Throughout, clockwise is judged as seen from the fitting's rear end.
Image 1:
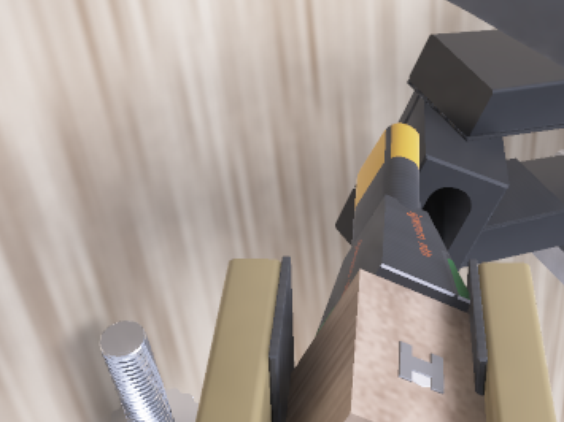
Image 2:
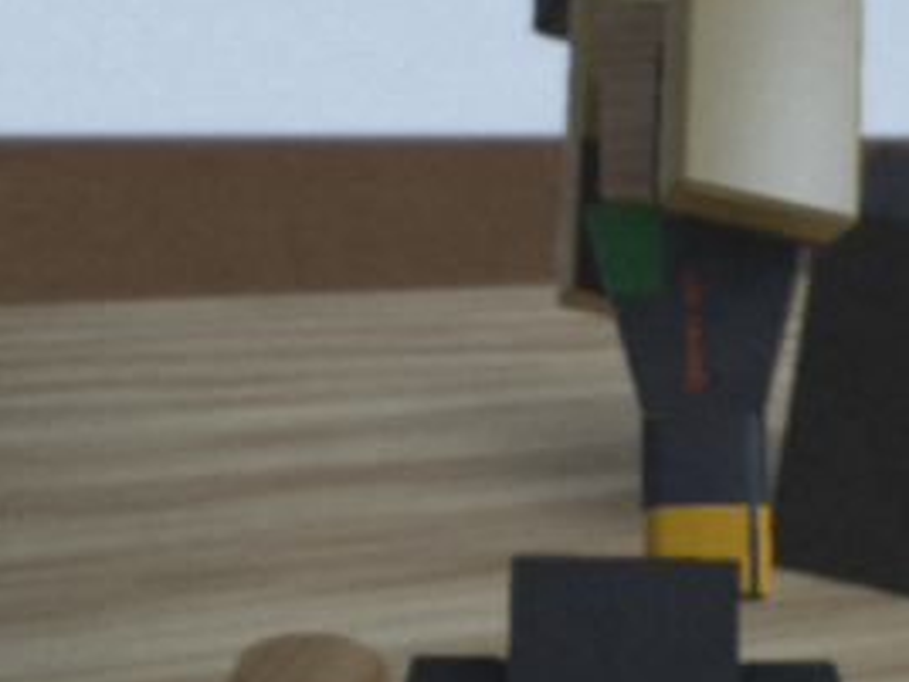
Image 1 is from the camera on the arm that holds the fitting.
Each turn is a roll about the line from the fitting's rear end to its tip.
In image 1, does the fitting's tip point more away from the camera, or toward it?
Away
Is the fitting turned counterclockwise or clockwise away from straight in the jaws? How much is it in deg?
27° clockwise
